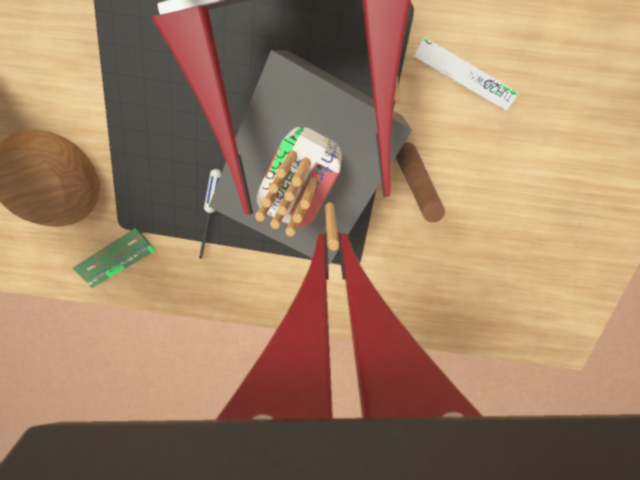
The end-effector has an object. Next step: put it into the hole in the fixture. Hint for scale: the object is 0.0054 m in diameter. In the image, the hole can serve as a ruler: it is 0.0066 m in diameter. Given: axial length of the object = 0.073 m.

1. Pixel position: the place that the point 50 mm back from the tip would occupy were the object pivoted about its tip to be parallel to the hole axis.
[323, 241]
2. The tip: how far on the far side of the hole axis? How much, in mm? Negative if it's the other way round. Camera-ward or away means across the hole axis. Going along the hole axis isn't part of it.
18
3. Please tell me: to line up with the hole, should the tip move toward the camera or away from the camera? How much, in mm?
toward, 18 mm
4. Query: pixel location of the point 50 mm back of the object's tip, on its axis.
[331, 230]
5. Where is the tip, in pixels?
[329, 206]
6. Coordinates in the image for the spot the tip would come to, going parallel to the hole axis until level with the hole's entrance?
[331, 199]
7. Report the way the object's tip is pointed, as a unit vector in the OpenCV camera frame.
[0.00, -0.33, 0.95]
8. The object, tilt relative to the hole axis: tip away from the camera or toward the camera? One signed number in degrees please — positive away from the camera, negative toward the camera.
8
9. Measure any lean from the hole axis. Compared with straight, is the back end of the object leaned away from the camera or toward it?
Toward the camera
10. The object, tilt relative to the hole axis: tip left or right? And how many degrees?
left, 3 deg
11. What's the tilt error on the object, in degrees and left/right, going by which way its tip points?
3° left
